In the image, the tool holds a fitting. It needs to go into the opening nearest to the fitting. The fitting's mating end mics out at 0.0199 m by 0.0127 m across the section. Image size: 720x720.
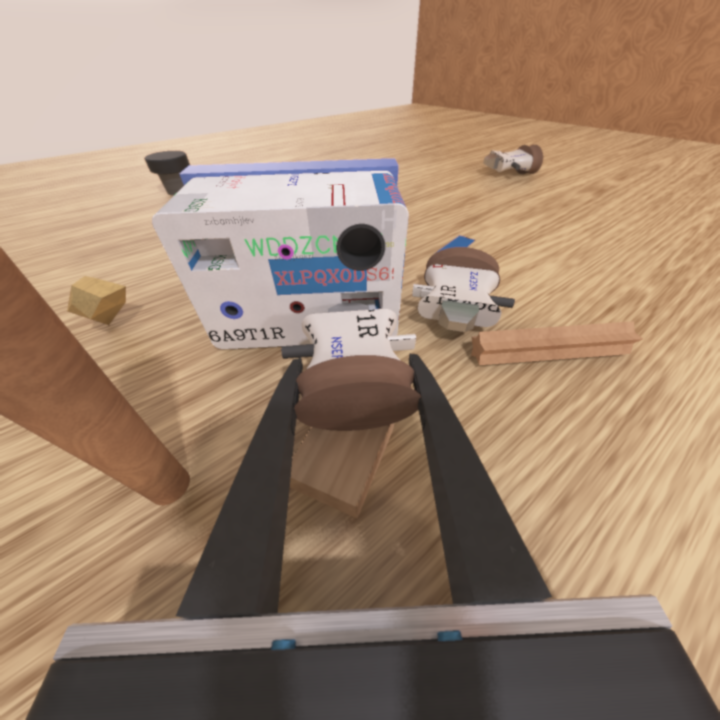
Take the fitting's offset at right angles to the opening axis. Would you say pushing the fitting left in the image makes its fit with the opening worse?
Yes
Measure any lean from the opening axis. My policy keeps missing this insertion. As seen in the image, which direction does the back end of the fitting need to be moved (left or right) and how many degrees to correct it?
Left, 2.0 degrees
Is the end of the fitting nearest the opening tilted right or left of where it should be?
left
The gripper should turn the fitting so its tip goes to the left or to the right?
So the tip goes to the right.
